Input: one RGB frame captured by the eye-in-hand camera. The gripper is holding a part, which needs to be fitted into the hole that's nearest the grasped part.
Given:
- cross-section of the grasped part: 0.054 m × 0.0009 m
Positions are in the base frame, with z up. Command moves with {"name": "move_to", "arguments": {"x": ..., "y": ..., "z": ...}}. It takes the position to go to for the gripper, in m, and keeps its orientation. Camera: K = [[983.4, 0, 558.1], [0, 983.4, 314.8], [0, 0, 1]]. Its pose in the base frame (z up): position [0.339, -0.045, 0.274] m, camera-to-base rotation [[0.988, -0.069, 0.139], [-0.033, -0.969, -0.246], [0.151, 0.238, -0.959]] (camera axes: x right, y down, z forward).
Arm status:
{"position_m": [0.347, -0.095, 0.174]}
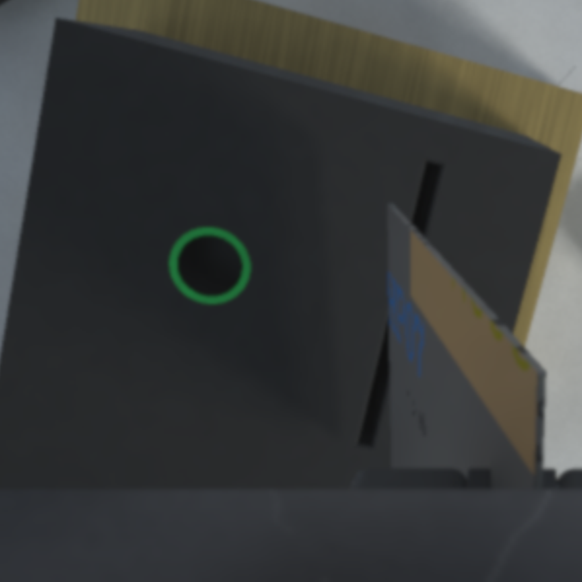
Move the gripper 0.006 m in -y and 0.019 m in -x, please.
{"name": "move_to", "arguments": {"x": 0.328, "y": -0.101, "z": 0.174}}
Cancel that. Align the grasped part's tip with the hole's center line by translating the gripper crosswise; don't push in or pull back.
{"name": "move_to", "arguments": {"x": 0.348, "y": -0.090, "z": 0.174}}
